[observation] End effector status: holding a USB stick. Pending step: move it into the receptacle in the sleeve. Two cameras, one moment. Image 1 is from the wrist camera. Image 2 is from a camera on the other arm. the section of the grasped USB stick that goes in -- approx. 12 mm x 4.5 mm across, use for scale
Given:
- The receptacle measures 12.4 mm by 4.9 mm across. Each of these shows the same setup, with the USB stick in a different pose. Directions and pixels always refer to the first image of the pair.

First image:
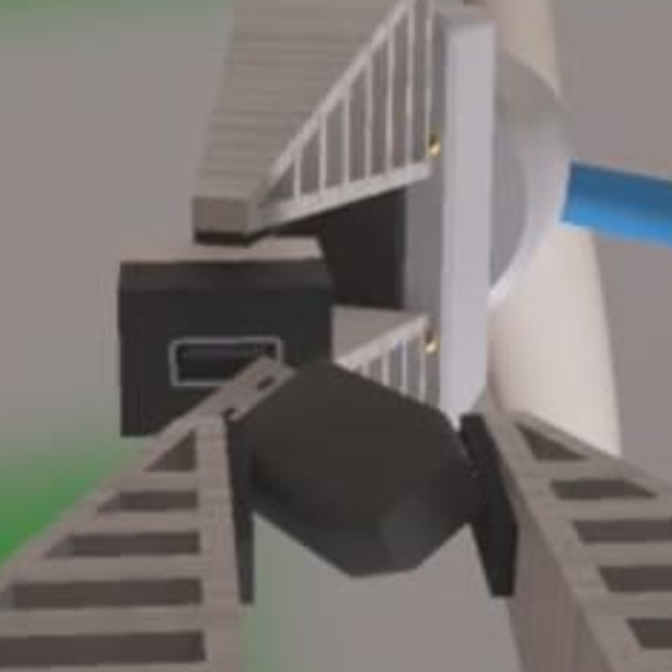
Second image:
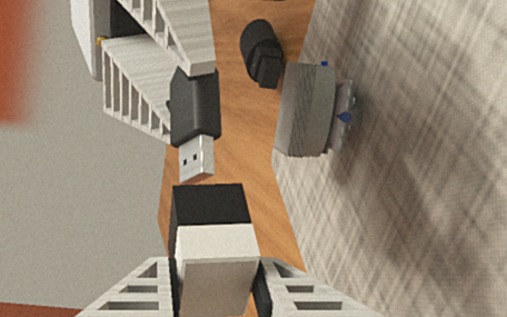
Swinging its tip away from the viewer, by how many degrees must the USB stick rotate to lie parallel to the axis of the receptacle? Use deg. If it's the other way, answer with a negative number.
-1
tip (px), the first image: (231,401)

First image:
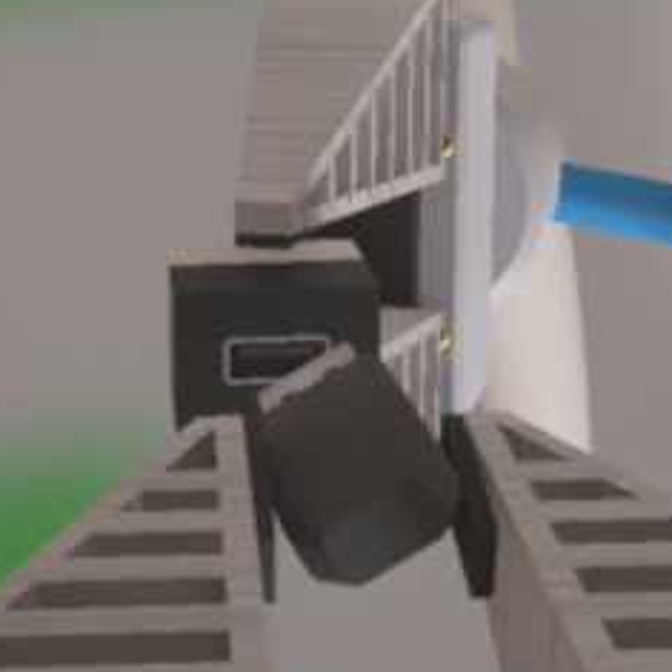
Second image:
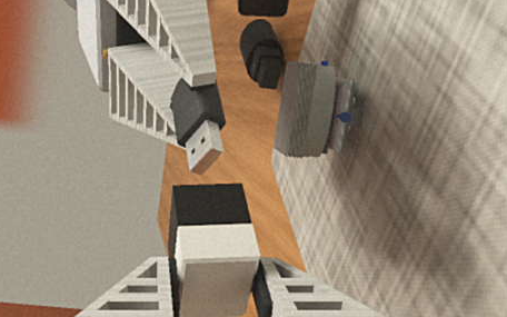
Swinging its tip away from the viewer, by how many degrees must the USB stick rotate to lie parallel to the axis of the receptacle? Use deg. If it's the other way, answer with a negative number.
1
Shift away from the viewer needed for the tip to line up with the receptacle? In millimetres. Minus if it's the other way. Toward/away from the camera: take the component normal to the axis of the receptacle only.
2.8
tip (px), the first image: (310,383)
